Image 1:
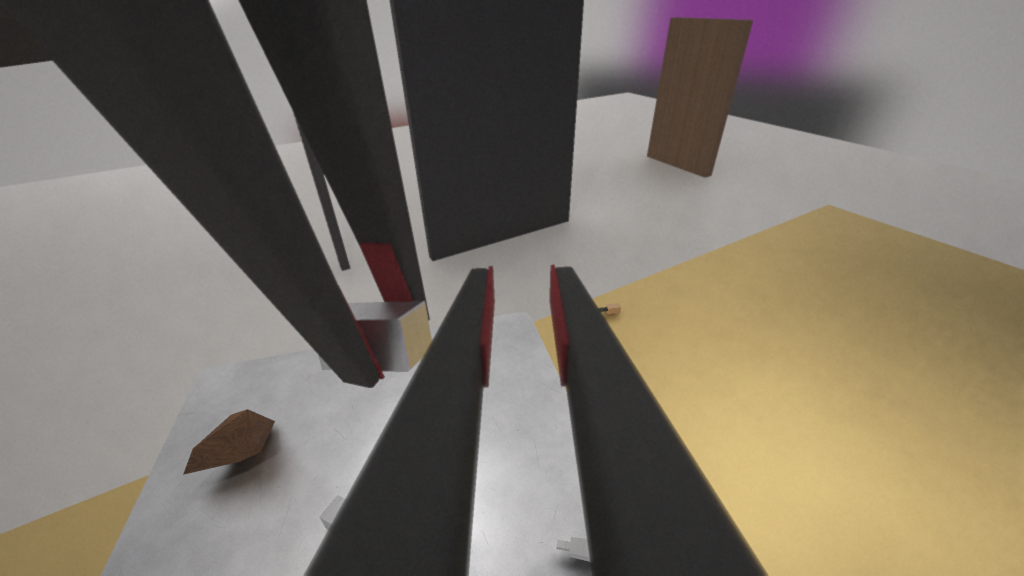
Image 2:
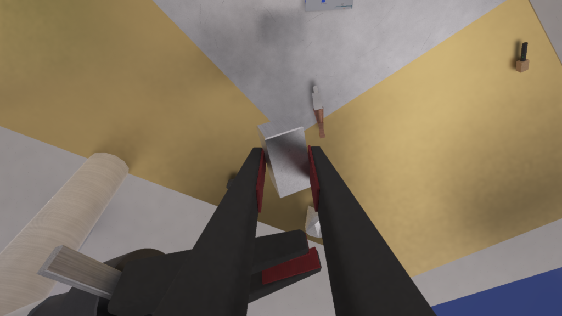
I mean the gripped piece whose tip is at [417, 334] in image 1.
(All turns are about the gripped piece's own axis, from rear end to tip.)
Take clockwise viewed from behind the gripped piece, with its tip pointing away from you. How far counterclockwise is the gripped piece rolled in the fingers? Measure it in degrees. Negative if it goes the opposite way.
18.0

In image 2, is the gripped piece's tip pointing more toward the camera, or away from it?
Away

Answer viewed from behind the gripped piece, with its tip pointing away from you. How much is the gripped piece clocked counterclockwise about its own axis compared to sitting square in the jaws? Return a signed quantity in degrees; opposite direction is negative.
18.0
